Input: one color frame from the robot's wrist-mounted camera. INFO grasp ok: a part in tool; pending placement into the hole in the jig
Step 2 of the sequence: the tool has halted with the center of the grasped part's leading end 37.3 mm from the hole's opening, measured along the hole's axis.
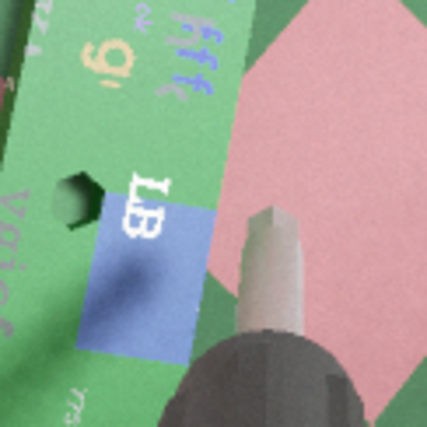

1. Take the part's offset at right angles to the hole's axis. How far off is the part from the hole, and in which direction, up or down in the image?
2.5 mm down
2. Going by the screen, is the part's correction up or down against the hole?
The correction is up on the screen.
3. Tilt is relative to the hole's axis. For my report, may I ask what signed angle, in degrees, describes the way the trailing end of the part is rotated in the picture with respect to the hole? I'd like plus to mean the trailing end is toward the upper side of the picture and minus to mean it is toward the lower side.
-12°
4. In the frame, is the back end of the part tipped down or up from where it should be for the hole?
down
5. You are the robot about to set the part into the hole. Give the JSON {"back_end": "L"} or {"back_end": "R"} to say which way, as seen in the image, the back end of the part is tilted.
{"back_end": "L"}
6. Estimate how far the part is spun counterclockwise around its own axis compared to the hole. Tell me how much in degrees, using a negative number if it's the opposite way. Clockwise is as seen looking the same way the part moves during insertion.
10
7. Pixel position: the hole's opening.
(77,200)
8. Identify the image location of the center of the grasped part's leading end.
(272,232)
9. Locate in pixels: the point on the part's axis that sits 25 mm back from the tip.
(270,294)
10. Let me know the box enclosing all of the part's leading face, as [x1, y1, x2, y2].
[250, 208, 295, 256]
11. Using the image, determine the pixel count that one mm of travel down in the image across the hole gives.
8.0
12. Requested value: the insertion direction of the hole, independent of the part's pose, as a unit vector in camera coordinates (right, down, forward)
[-0.34, 0.19, 0.92]
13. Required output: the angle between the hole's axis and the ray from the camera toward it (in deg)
11
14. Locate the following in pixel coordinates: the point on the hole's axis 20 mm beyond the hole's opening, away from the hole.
(109,206)
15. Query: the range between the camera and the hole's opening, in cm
31.5 cm
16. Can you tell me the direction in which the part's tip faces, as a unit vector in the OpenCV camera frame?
[-0.07, -0.01, 1.00]
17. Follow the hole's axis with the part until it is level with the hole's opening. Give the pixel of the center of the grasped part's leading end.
(196,218)
